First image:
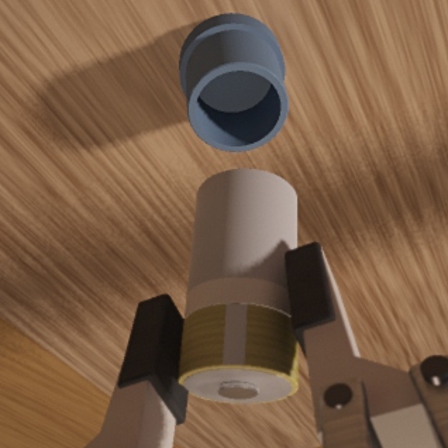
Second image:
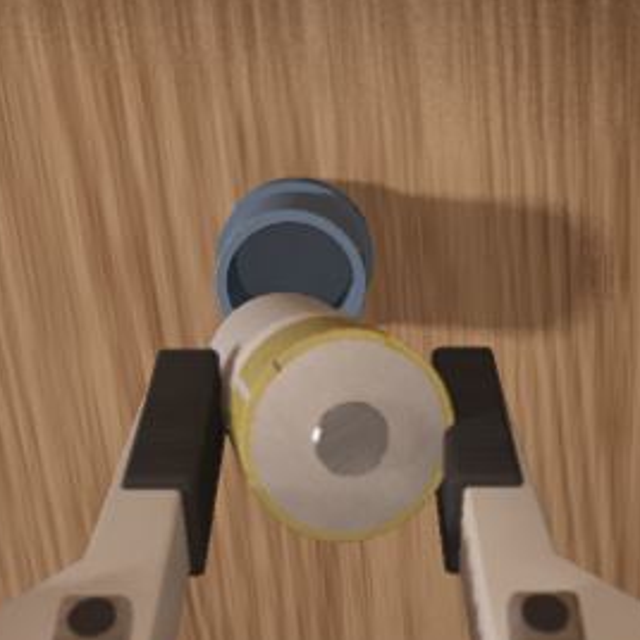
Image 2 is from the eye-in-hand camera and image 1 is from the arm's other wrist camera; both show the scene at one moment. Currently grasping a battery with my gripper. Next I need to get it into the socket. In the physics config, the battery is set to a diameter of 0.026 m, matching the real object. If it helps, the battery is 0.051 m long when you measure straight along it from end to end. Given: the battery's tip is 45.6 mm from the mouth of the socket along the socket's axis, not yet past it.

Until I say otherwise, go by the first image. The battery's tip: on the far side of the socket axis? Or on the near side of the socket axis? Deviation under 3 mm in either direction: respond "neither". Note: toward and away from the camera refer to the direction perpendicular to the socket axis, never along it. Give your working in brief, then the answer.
The first image: tip at [246, 199], socket at [238, 110]
The second image: tip at [284, 369], socket at [290, 284]
Let g be the gap along the axis, d the offset away from the first image's camera, and s the offset to the right in the first image
s ≈ -1.6 mm
In the first image it looks 22.3 mm out along the axis: 0.53 g + 0.85 d + 0.01 s = 22.3
In the second image it looks 14.1 mm out along the axis: 0.26 g - 0.96 d - 0.05 s = 14.1
Solving: g = 45.7 mm, d = -2.2 mm
So: neither
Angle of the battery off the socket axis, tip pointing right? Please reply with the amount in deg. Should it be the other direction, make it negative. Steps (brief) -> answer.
Tip at [246, 199]
50 mm back along its center line: [237, 387]
If it were straight, that would be at [271, 360]
The difference has a component of 39.2 px left
At about 4.81 px/mm, that's 39.2 / 4.81 = 8.1 mm
Its rear end leans asin(8.1 / 50) = 9° that way, so its tip points right
So: 9
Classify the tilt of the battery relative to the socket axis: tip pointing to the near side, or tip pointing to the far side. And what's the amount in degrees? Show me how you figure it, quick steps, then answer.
If it were straight, the battery would be seen about 40° from end-on
It's seen about 54° from end-on
Its rear end leans 54 - 40 = 14° to the far side, so its tip points to the near side
So: near side, 14 deg
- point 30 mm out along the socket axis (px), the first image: [247, 168]
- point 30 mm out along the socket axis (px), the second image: [282, 327]
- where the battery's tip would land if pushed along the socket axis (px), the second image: [296, 295]
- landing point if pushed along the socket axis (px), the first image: [232, 105]
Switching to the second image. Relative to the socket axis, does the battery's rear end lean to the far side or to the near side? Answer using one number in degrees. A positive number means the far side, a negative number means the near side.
-12
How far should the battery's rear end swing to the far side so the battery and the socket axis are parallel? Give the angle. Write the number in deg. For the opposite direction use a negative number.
12
